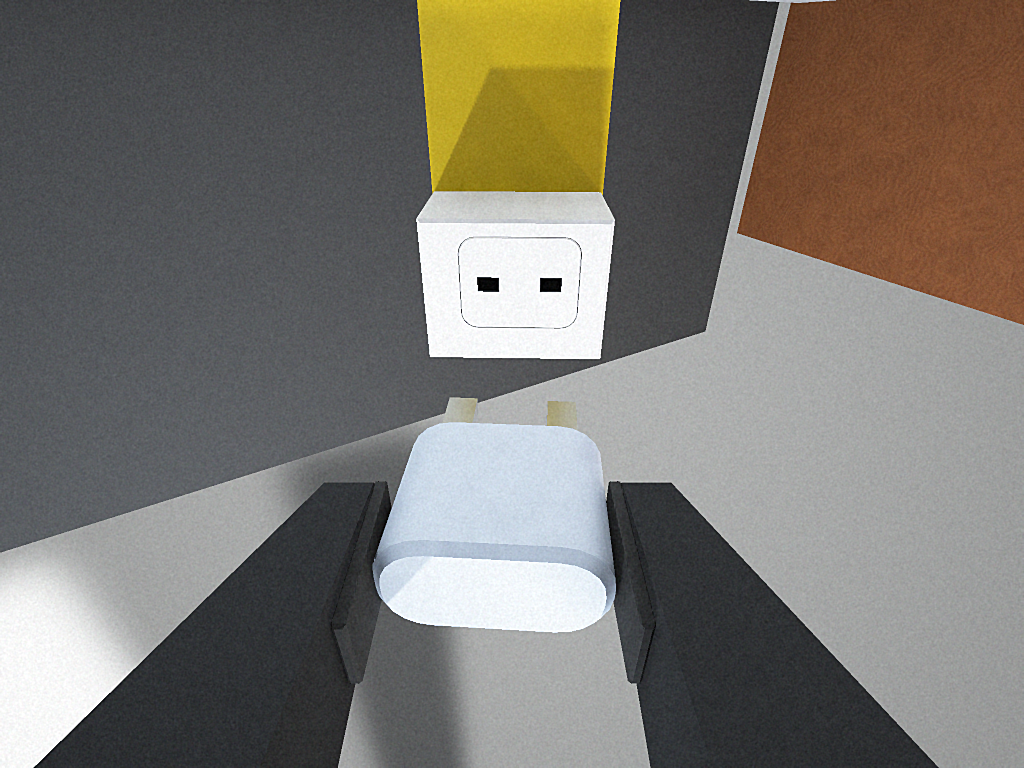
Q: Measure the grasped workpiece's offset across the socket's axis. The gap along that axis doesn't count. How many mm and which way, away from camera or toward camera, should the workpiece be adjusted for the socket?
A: 1.6 mm away from the camera.
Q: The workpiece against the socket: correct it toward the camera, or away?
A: away
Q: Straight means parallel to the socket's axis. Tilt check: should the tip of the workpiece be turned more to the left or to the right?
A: left
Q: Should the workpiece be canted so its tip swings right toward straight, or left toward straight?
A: Left
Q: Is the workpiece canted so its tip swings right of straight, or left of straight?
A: Right
